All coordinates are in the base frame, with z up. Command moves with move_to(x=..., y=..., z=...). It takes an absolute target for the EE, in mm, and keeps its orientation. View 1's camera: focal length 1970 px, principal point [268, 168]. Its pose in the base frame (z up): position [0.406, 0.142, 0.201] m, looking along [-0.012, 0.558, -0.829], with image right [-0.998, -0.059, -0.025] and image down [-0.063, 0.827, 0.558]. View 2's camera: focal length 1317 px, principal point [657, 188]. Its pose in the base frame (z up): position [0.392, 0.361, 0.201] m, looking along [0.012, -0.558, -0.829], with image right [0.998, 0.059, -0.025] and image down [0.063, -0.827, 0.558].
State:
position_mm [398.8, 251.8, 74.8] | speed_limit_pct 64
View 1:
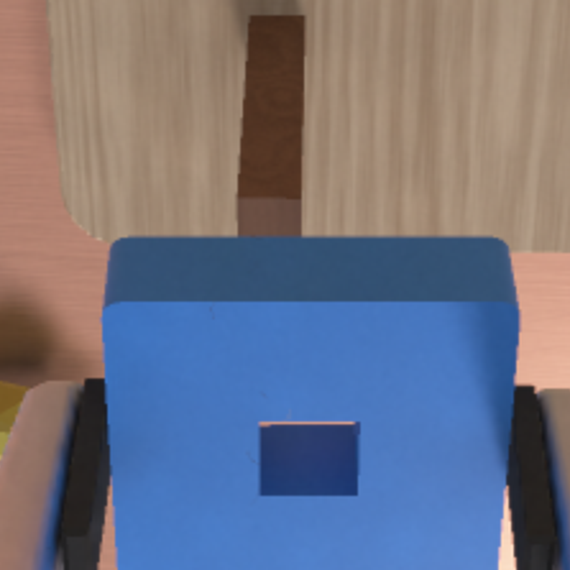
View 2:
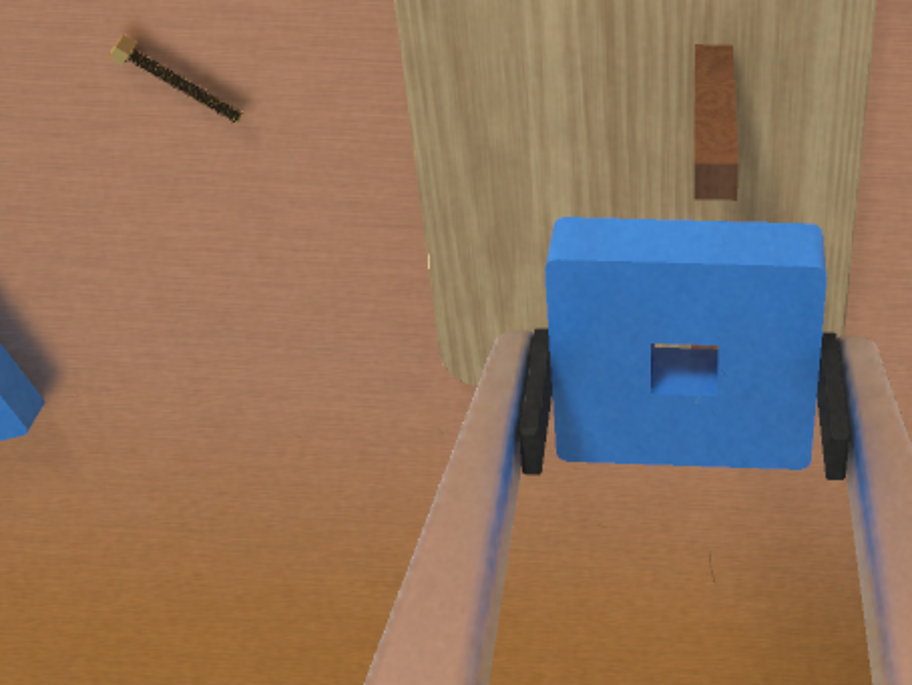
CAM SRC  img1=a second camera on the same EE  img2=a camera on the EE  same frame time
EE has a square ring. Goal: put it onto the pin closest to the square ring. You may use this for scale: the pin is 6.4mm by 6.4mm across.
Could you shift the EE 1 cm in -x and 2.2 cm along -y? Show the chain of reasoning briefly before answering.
Now at [398.8, 251.8, 74.8]
Move by [-10.0, -22.0, 0.0]
x: 398.8 - 10.0 = 388.8
y: 251.8 - 22.0 = 229.8
z: 74.8 + 0.0 = 74.8
So: move_to(x=388.8, y=229.8, z=74.8)
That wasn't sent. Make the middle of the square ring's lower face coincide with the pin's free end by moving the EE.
move_to(x=402.6, y=255.0, z=46.4)
